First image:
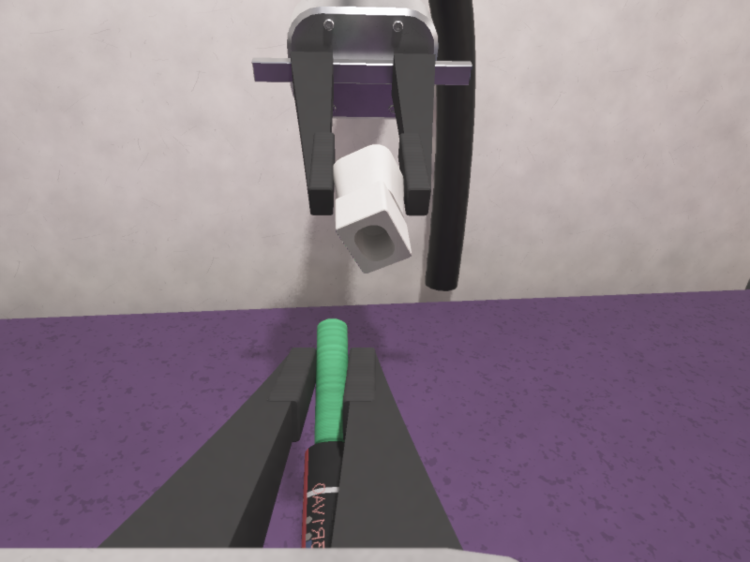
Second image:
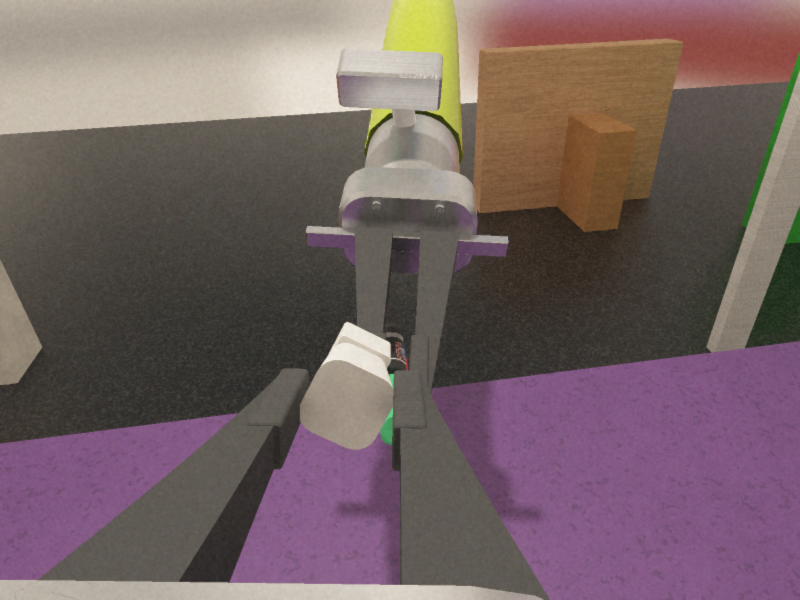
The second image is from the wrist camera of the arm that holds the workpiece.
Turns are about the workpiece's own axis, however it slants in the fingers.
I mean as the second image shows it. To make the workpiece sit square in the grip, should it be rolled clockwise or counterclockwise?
counterclockwise
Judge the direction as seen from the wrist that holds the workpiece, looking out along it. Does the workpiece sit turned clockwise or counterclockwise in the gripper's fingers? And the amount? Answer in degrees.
27° clockwise
